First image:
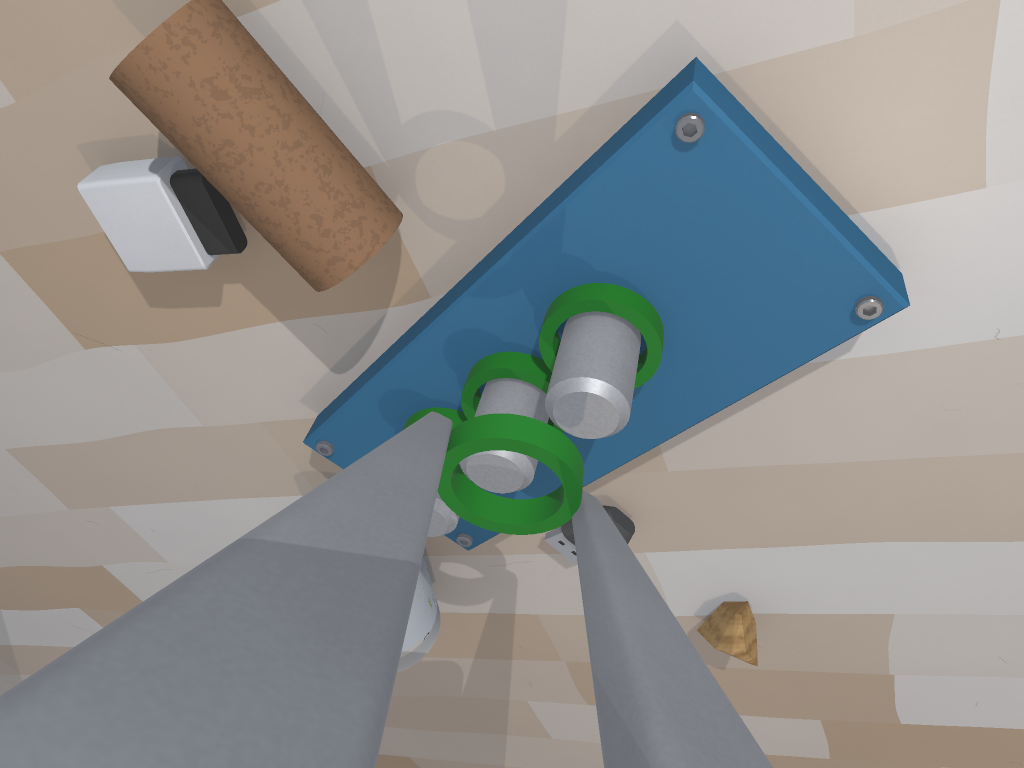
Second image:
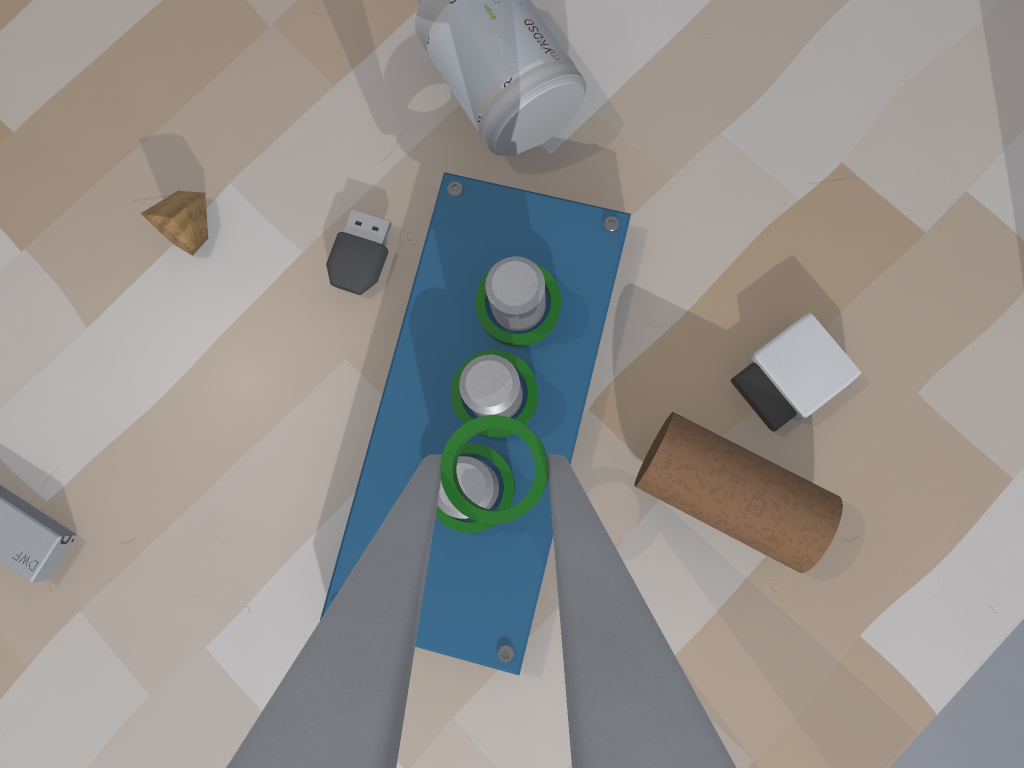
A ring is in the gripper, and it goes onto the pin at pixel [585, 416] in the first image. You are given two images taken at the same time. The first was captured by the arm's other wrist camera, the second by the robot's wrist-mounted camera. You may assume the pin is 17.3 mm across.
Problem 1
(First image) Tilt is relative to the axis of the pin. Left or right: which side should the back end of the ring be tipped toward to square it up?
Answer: Left
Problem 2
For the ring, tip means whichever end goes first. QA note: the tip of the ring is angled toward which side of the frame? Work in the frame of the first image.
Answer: Left
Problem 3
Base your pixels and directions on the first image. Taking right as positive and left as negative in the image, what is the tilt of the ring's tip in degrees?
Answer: -4°
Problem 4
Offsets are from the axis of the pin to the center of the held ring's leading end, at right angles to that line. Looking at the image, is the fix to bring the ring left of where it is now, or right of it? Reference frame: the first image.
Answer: The fix is to bring it right.
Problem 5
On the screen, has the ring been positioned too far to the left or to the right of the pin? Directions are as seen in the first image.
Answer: It has been positioned too far to the left.
